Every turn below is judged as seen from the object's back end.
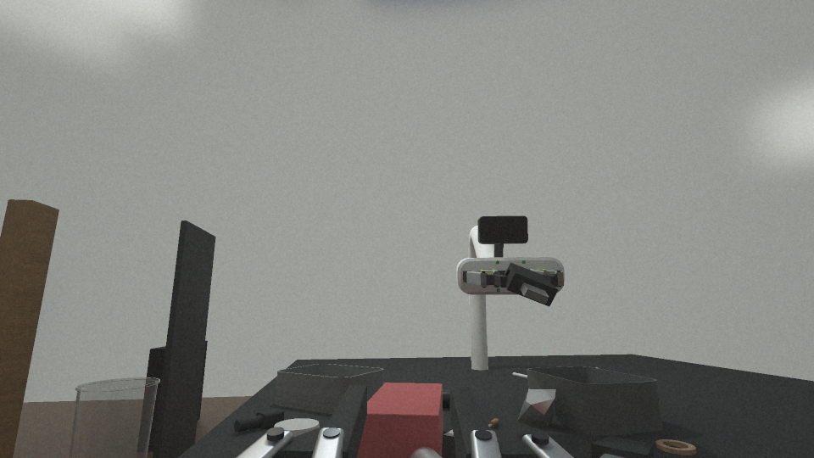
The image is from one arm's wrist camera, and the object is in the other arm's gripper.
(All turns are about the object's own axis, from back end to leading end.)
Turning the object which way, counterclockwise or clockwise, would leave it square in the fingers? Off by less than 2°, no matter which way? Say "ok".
clockwise
